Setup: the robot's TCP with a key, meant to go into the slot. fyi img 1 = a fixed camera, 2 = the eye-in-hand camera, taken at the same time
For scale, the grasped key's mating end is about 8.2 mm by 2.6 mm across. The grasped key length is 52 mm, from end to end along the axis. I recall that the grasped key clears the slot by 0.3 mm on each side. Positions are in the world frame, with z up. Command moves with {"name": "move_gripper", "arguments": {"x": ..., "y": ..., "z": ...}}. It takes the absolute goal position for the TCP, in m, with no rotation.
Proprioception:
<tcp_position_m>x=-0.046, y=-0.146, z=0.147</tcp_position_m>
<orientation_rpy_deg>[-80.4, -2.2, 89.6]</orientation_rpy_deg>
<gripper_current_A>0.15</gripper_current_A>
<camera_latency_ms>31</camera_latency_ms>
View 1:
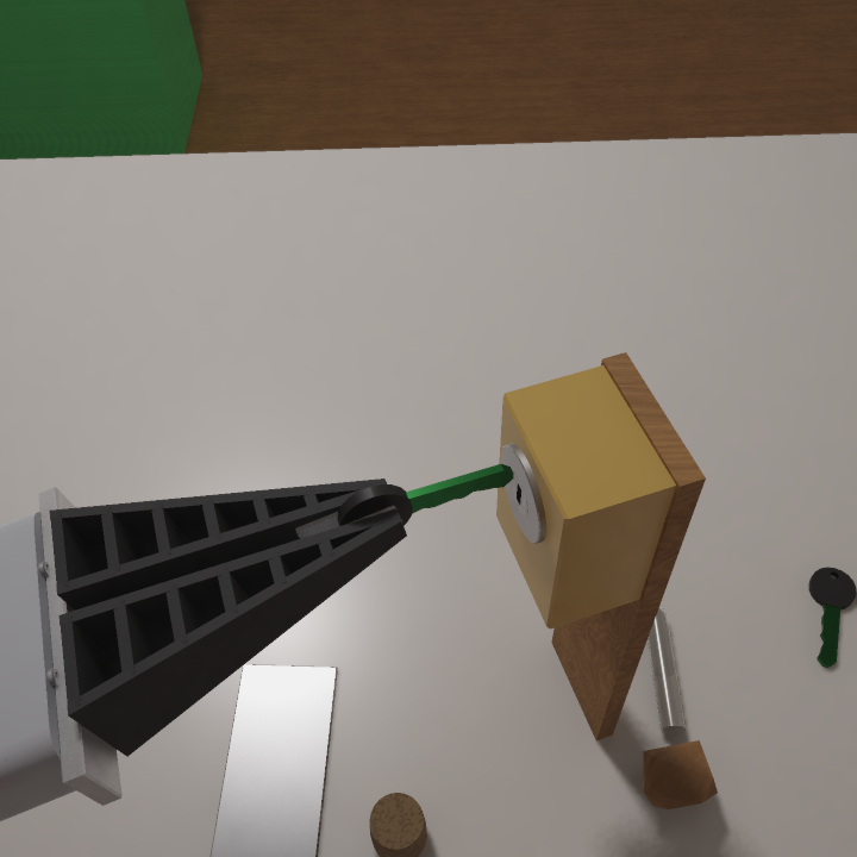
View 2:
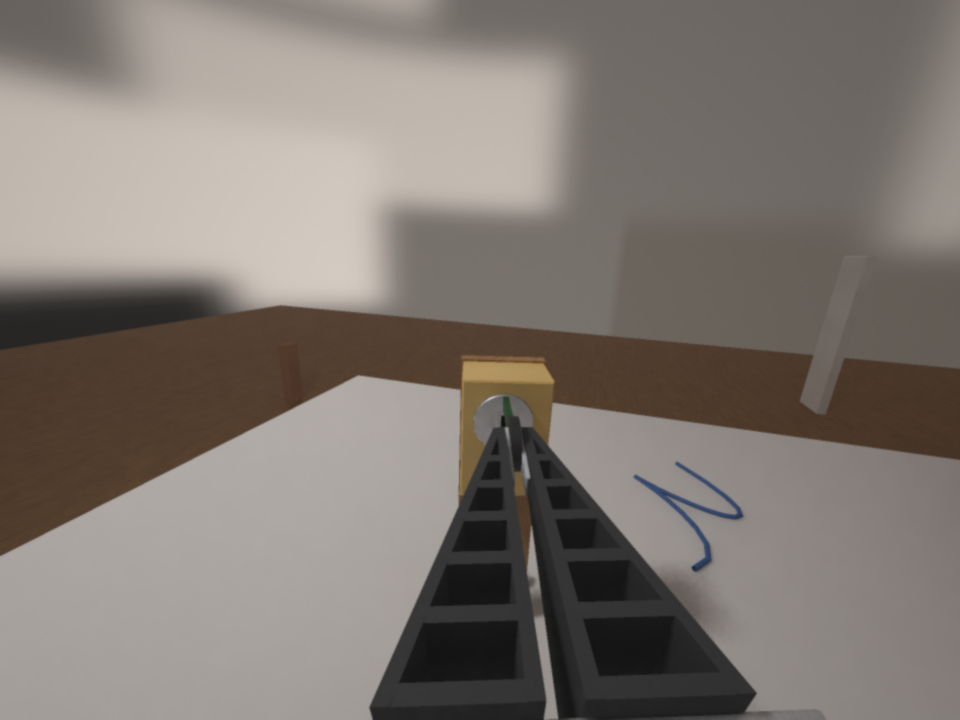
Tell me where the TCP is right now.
x=-0.046, y=-0.146, z=0.147
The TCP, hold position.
{"name": "move_gripper", "arguments": {"x": -0.046, "y": -0.146, "z": 0.147}}
